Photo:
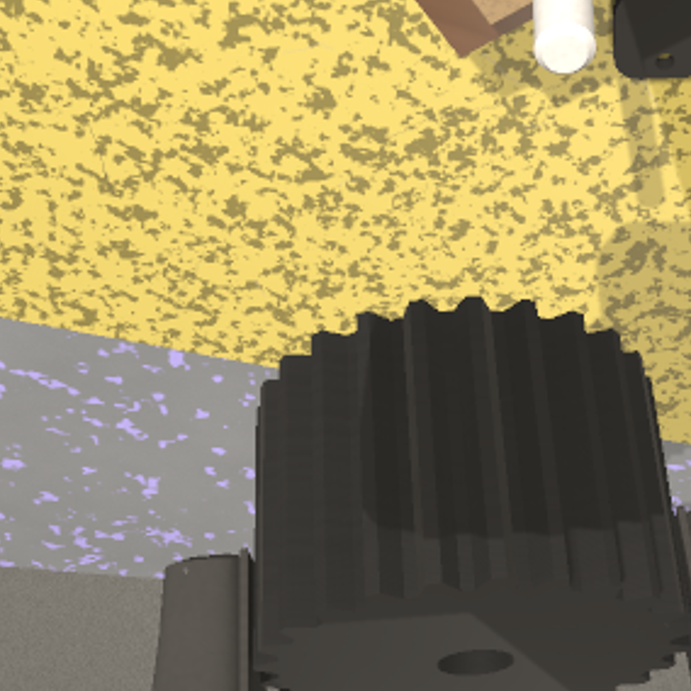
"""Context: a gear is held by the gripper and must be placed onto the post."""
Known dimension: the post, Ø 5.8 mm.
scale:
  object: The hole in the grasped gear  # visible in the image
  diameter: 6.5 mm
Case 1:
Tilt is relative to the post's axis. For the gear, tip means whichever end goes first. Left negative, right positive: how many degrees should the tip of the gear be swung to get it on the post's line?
4.8°
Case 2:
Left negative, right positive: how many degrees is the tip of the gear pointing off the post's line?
-4.8°
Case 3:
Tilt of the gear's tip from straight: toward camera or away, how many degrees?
Toward, 4.4°
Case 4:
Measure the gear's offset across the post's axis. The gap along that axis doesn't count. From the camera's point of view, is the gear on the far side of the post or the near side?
The far side
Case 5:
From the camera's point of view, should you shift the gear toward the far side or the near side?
The near side
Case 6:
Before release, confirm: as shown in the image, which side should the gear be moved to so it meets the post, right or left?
Right
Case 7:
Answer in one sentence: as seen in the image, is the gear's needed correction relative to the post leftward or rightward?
Its needed correction is rightward.
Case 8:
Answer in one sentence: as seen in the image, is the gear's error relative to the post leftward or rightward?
Its error is leftward.
